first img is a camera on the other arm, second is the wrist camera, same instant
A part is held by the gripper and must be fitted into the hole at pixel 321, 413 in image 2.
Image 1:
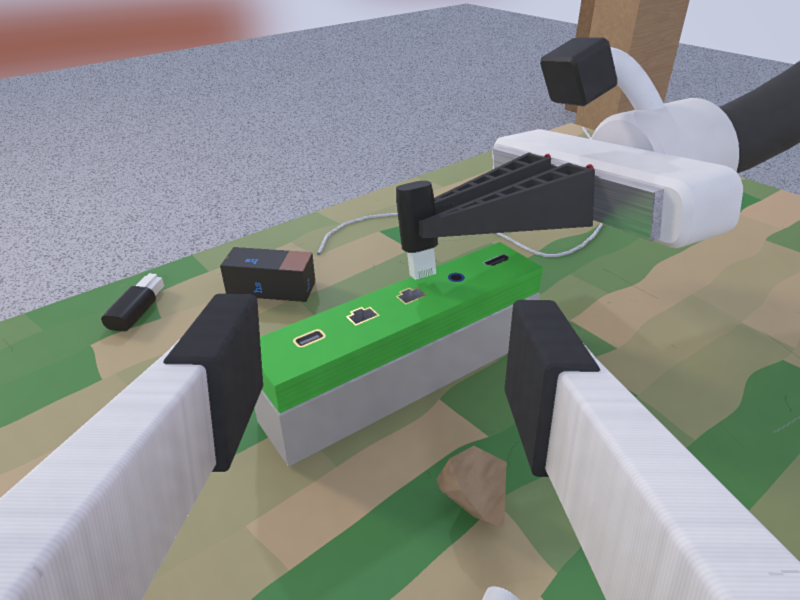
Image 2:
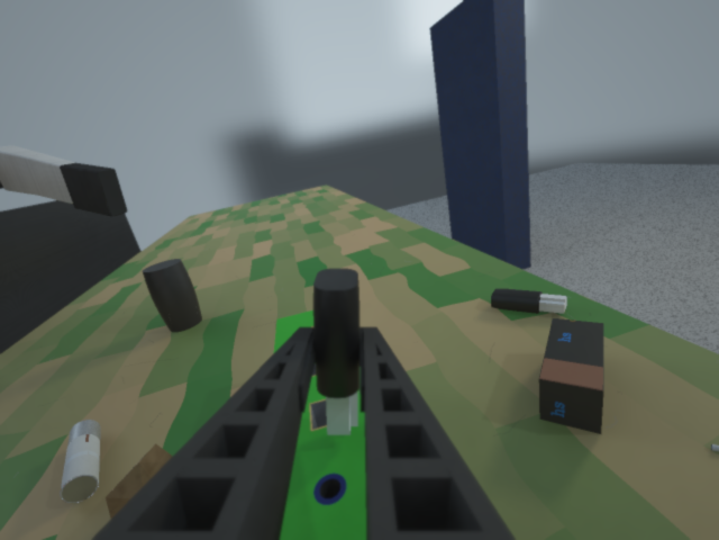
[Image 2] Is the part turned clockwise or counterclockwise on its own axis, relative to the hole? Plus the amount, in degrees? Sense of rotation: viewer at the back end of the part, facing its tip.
10° clockwise

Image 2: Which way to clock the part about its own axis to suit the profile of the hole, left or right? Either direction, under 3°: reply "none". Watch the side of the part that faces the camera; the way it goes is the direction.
Right

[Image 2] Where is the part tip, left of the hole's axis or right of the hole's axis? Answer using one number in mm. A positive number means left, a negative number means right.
-4.8

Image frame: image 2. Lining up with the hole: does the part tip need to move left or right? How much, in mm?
4.8 mm left

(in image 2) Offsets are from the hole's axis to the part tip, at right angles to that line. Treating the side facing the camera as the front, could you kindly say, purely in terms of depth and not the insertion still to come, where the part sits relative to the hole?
In front of it

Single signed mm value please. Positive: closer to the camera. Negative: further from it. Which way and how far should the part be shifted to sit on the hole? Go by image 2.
-11.7
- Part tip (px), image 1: [423, 274]
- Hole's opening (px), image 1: [411, 295]
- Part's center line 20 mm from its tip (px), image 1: [419, 237]
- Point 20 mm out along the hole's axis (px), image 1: [411, 261]
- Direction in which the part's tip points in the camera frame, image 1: [0.11, 0.89, 0.44]
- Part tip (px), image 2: [339, 420]
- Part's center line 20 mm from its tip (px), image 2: [338, 364]
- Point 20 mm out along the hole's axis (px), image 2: [307, 364]
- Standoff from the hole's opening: 5.0 mm
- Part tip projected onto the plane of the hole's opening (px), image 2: [343, 433]
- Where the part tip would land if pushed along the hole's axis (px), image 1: [422, 283]
